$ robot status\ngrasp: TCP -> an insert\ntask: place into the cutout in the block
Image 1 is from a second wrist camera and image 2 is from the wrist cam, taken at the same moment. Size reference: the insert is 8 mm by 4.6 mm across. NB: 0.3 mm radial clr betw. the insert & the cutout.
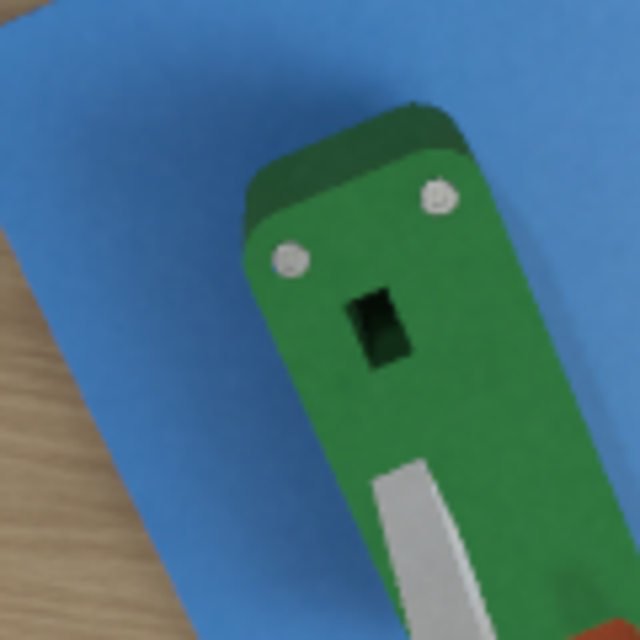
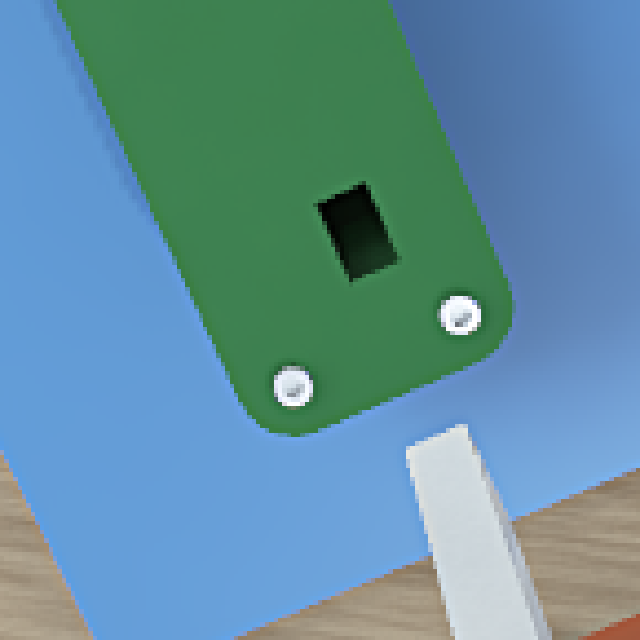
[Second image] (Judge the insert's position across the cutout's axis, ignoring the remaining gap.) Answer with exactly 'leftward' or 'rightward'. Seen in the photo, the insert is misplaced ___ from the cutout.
rightward
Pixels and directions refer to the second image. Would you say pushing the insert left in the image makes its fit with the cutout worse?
No
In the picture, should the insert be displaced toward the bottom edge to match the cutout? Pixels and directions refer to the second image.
No
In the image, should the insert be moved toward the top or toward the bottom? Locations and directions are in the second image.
Top
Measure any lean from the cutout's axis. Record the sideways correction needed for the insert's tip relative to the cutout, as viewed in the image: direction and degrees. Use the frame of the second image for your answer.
Left, 2°
